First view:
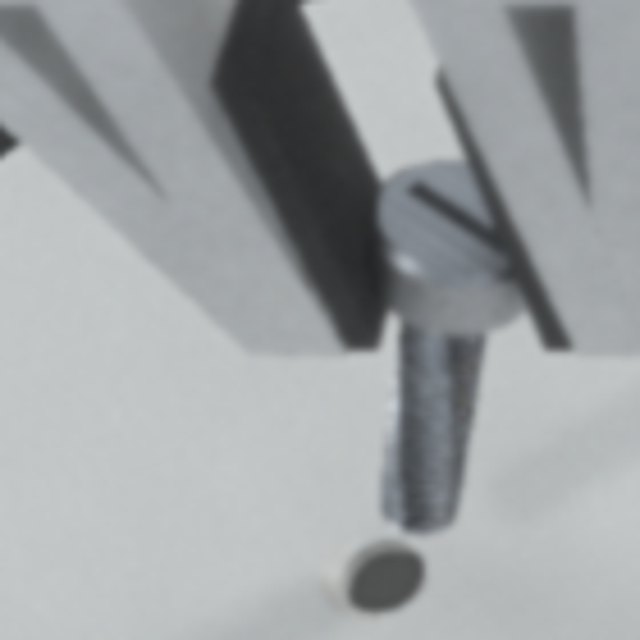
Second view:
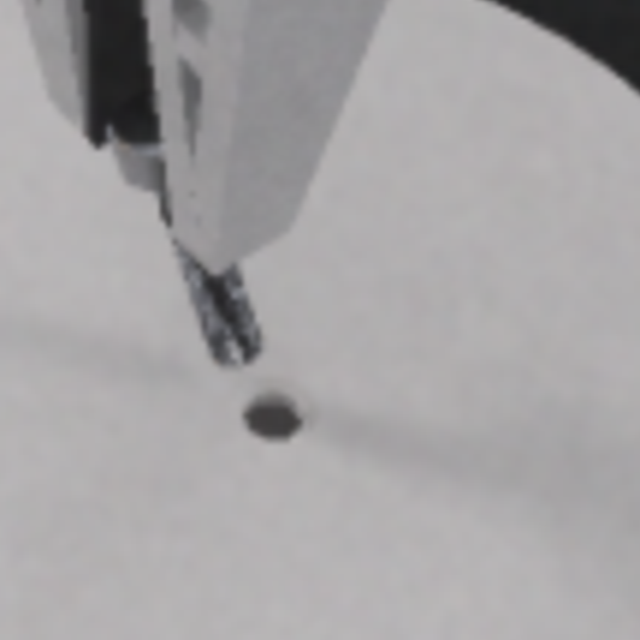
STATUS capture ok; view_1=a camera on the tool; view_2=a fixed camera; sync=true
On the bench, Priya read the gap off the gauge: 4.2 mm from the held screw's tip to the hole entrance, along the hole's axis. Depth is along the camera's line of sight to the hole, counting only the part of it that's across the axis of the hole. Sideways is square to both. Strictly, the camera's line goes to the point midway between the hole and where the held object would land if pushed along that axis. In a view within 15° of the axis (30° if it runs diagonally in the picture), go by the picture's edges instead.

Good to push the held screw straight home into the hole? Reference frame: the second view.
Not yet. Swing the held screw's rear end 20° right and 9° towards the camera, pivoting on its lower end. Move the held screw 3 mm right and 1 mm towards the camera. Then push it straight in.
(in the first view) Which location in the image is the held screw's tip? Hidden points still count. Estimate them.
(419, 506)
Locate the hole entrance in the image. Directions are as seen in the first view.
(378, 568)
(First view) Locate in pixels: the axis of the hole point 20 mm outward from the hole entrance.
(237, 364)
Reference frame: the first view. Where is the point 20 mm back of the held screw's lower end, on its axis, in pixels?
(455, 247)
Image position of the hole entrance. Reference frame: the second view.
(274, 408)
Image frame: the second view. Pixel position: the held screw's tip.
(238, 351)
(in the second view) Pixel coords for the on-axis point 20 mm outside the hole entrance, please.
(301, 229)
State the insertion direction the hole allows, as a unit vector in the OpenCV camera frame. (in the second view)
[0.00, 0.64, 0.77]
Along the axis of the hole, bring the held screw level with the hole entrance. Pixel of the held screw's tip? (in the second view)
(233, 387)
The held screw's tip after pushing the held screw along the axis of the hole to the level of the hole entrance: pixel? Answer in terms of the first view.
(443, 545)
